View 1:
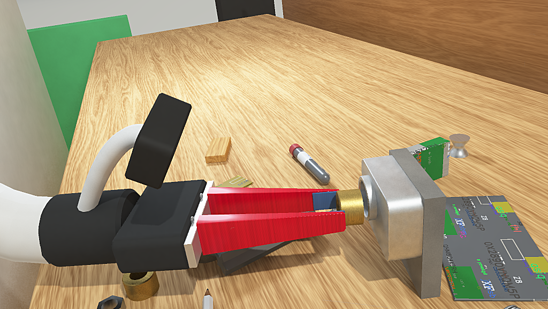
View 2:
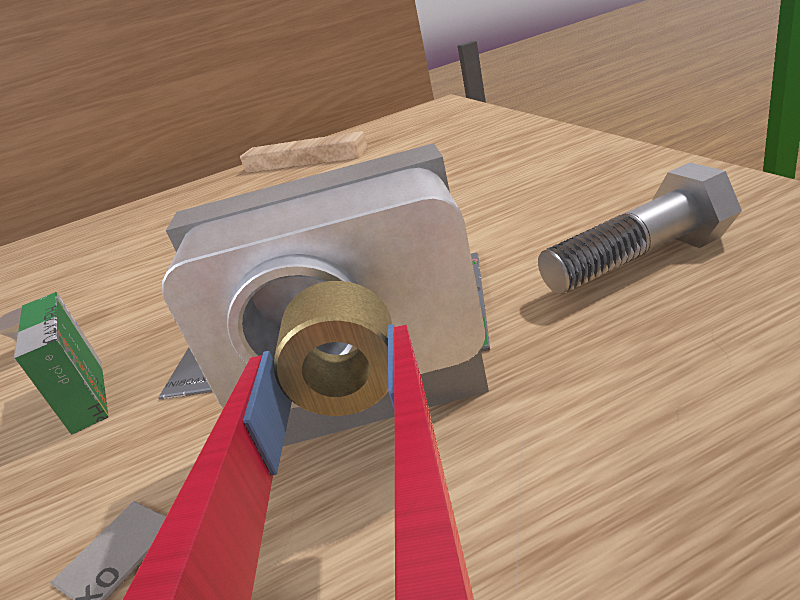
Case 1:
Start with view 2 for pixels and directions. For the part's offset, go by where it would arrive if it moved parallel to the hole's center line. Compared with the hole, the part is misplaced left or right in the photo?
Right
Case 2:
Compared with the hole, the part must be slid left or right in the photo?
Left
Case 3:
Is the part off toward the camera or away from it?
toward
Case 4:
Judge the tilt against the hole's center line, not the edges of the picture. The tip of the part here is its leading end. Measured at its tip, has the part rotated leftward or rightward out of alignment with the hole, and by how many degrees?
Rightward, 3°
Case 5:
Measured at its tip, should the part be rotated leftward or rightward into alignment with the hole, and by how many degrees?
Leftward, 3°
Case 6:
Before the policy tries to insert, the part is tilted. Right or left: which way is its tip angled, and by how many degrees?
Right, 3 degrees
